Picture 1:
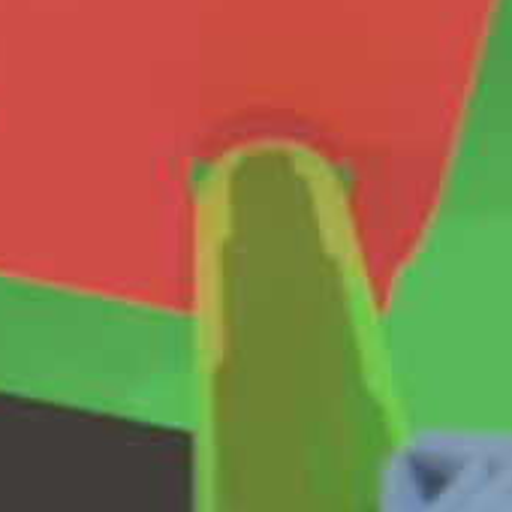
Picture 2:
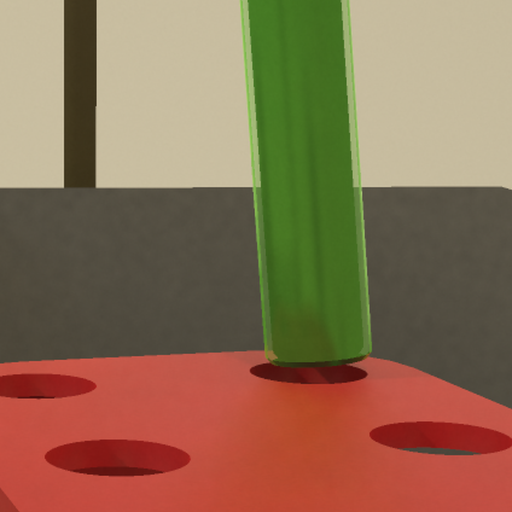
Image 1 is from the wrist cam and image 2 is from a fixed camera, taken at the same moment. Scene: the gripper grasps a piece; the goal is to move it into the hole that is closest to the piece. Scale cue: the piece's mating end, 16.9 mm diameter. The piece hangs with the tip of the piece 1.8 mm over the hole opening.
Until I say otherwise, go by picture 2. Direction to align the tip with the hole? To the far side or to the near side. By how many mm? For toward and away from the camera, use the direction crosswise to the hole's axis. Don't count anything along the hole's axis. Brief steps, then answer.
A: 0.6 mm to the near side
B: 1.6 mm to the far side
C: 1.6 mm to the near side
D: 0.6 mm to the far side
Picture 2: tip at (318, 359), hole at (308, 372)
Picture 1: tip at (270, 208), hole at (268, 184)
Let g be the gap along the axis, d the offset away from picture 2's camera, and s the offset to the right in picture 2
s ≈ 1.6 mm
In picture 2 it looks 2.1 mm out along the axis: 0.98 g + 0.2 d = 2.1
In picture 1 it looks 0.6 mm across the axis (right is positive): 0.87 d - 0.49 s = 0.6
Solving: g = 1.8 mm, d = 1.6 mm
Final answer: C
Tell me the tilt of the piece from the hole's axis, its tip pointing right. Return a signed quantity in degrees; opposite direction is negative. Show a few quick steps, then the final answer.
Tip at (318, 359)
50 mm back along its center line: (297, 46)
If it were straight, that would be at (327, 45)
The difference has a component of 29.8 px left
At about 6.5 px/mm, that's 29.8 / 6.5 = 4.6 mm
Its tail end leans asin(4.6 / 50) = 5° that way, so its tip points right
Final answer: 5
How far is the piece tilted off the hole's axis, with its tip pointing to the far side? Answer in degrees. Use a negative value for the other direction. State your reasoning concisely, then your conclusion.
If it were straight, the piece would be seen about 79° from end-on
It's seen about 81° from end-on
Its tail end leans 81 - 79 = 2° to the far side, so its tip points to the near side
Final answer: -2
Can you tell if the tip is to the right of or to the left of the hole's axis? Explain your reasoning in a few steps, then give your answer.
Tip at (318, 359), hole at (308, 372)
Gap along the axis ≈ 1.8 mm
Pushed straight in, it lands at (318, 370)
Its miss has a component of 10.2 px right
Scale that way ≈ 6.34 px/mm
Offset = 10.2 / 6.34 = 1.6 mm
Final answer: right
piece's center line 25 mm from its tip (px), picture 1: (280, 284)
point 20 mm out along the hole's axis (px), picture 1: (260, 251)
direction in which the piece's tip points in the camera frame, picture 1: [-0.10, -0.33, 0.94]
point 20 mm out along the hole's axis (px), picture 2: (311, 248)
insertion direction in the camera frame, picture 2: [0.01, 0.99, 0.16]
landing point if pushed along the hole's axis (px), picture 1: (271, 203)
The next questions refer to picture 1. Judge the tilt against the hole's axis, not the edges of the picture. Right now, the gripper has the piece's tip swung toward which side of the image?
Left
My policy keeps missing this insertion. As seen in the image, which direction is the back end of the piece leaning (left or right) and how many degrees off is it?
Right, 4 degrees
